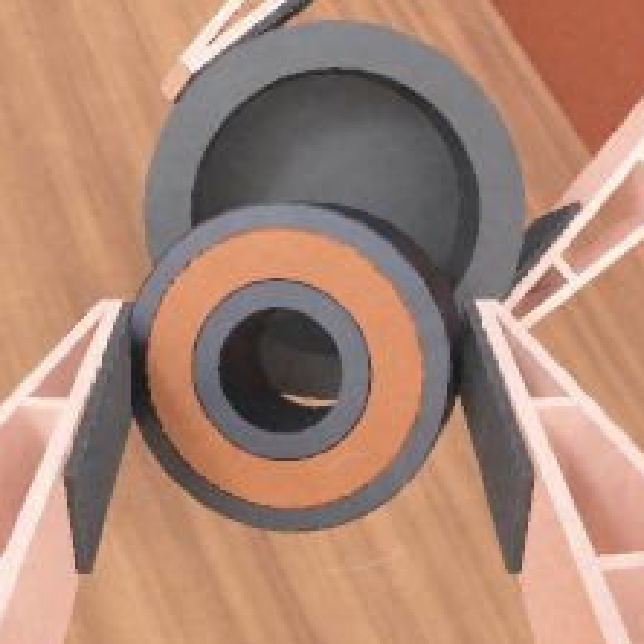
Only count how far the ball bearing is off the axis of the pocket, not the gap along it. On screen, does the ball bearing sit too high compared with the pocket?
No

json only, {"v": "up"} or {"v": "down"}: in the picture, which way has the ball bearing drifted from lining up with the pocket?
{"v": "down"}

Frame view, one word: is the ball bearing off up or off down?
down

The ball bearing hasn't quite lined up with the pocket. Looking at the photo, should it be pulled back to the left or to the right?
It should be pulled back to the right.

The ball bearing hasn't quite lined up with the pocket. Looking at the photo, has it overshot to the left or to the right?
It has overshot to the left.

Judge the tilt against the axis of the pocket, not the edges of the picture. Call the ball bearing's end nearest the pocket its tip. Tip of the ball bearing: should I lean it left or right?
Left.

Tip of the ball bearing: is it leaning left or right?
Right.

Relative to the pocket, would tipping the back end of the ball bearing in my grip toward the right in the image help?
Yes

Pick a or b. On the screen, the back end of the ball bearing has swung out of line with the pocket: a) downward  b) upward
b
